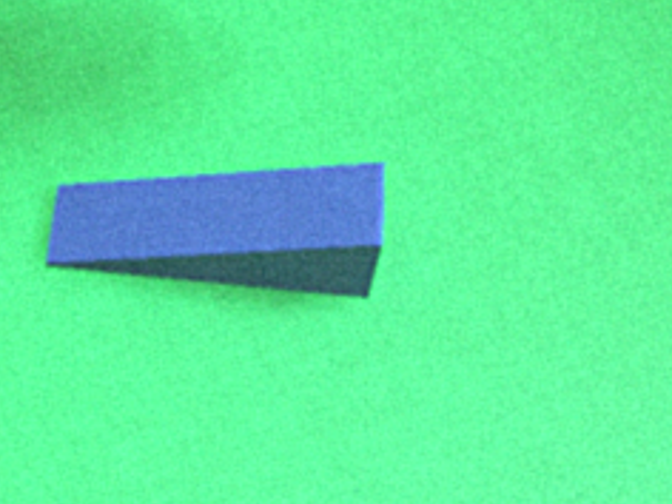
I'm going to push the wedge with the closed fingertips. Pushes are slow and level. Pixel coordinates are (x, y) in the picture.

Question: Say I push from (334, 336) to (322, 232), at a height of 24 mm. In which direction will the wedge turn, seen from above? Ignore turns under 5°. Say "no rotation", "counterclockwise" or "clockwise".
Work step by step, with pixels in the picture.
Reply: In the picture, it goes mostly up.
The center of mass is at (257, 228). Projected to the push's height, it's at (260, 209).
The push's line passes right of the center of mass.
Pushing up, right of the center of mass, turns it counterclockwise.
Answer: counterclockwise
